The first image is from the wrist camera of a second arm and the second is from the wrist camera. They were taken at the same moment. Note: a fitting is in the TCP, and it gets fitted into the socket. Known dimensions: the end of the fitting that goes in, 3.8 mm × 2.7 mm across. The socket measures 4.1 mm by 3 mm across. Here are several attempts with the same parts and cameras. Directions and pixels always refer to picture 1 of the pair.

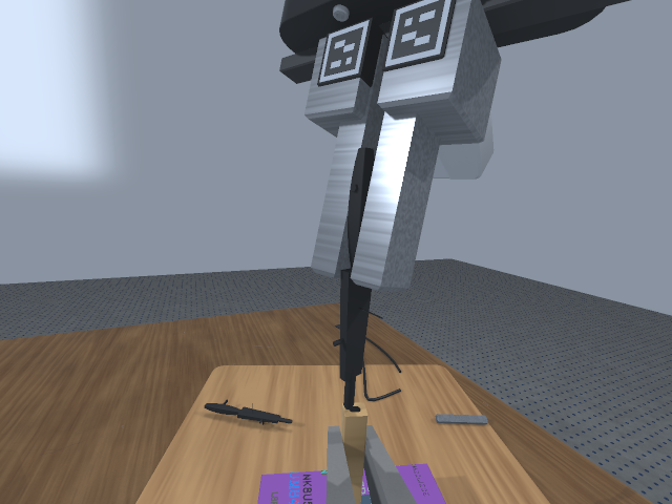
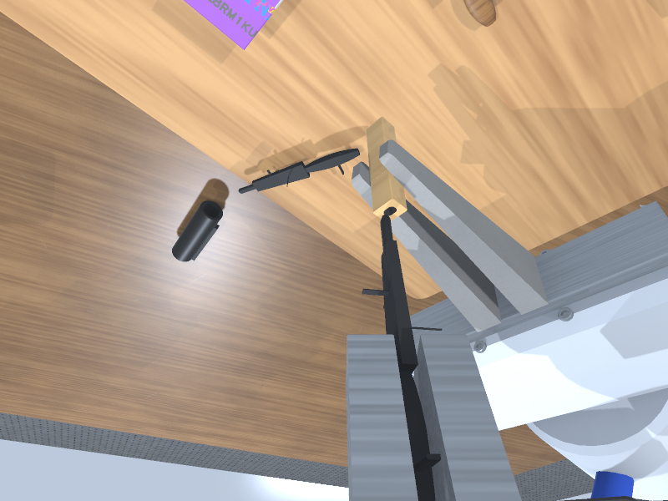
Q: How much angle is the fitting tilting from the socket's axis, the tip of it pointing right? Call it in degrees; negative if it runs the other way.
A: -0.1
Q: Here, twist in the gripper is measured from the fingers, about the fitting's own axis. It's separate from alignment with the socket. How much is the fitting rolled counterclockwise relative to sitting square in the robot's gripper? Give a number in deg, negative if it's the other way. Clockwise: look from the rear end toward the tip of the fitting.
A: -8.6
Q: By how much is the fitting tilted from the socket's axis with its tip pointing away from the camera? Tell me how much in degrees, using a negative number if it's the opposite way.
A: 0.6
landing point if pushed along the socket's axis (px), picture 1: (348, 409)

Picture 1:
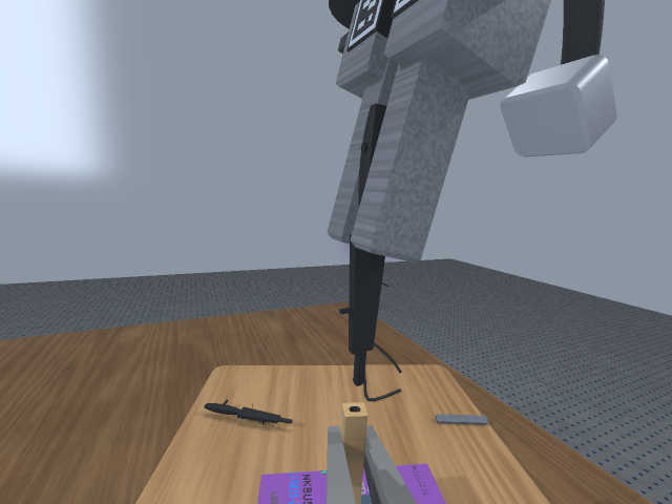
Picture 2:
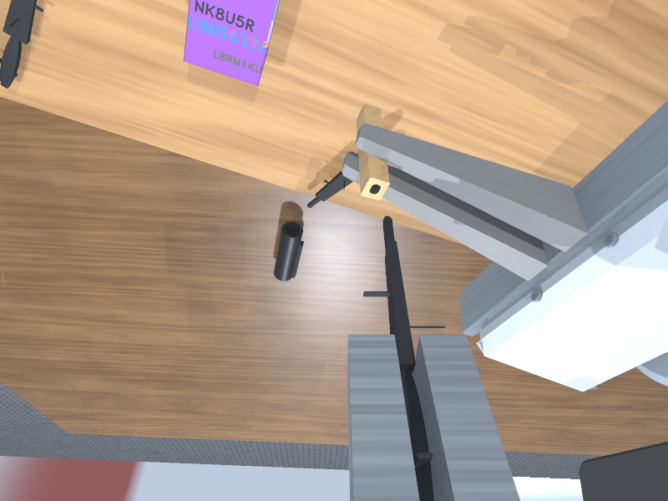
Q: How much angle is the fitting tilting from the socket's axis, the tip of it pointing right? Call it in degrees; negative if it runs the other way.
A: 0.0
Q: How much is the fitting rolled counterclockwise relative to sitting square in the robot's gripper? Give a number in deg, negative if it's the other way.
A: 0.0
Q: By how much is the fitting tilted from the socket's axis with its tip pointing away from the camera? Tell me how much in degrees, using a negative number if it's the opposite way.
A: 0.0
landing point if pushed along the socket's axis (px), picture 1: (356, 415)

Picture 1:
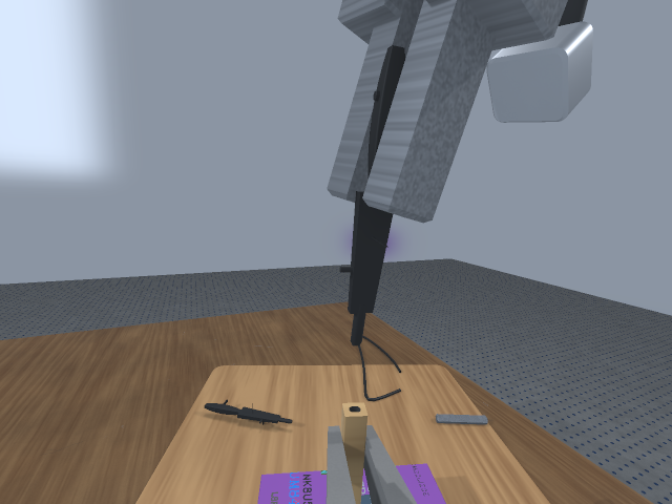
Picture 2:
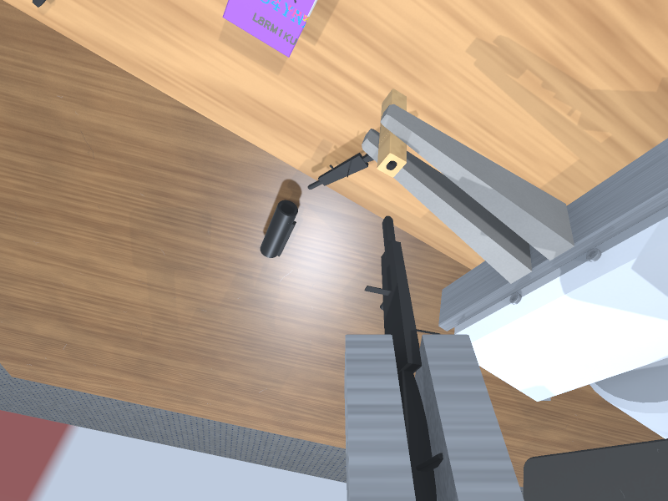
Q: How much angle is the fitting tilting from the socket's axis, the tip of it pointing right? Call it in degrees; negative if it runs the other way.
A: -3.4
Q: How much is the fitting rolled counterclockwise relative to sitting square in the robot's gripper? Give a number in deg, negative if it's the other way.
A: -19.0
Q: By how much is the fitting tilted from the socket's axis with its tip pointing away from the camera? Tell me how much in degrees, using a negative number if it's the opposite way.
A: 5.5
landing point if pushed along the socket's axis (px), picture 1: (351, 409)

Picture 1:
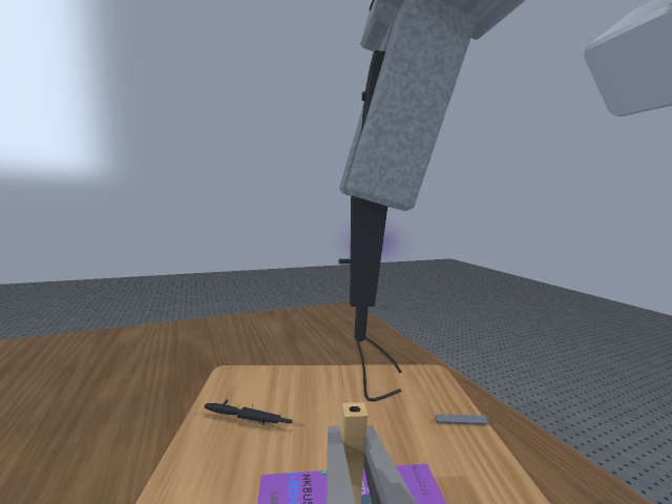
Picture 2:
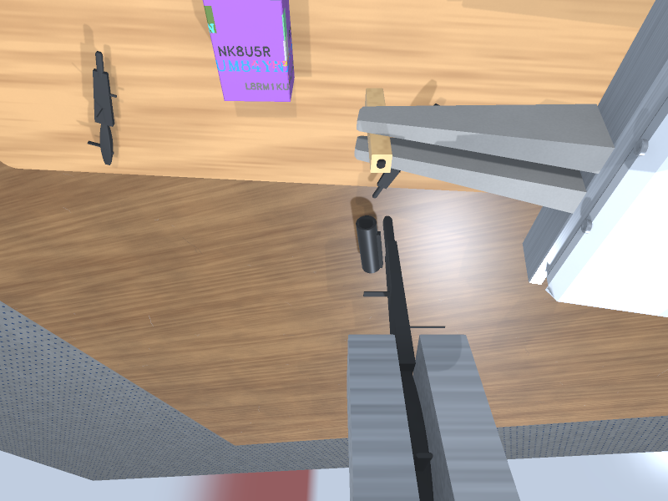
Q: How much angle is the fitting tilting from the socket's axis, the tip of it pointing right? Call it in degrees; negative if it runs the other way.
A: 0.0
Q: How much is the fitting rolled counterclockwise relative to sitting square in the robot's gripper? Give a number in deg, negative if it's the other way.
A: 0.0
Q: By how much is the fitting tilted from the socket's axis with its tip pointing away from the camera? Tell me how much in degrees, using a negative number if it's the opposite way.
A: 0.0
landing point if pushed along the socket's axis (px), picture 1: (354, 409)

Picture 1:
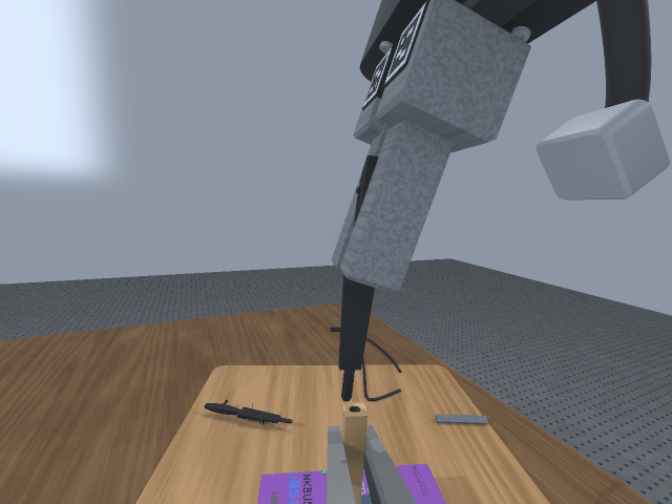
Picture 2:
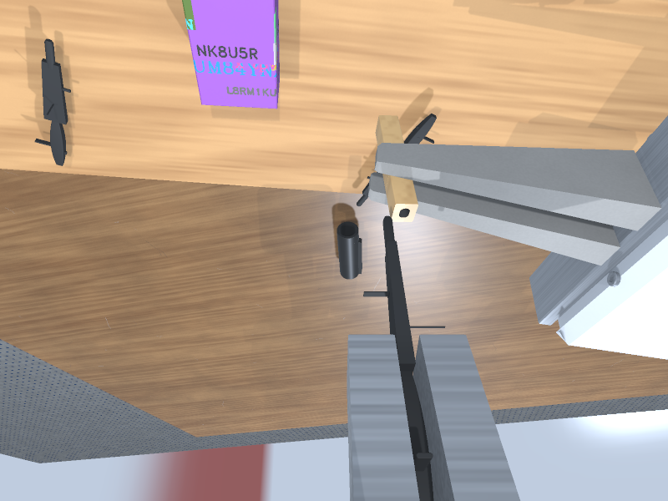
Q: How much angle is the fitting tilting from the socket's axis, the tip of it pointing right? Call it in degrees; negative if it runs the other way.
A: -2.4
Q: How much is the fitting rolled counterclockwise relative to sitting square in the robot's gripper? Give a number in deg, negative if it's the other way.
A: 0.0
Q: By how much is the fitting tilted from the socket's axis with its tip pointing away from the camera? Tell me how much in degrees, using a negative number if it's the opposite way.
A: -4.0
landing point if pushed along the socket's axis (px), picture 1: (346, 400)
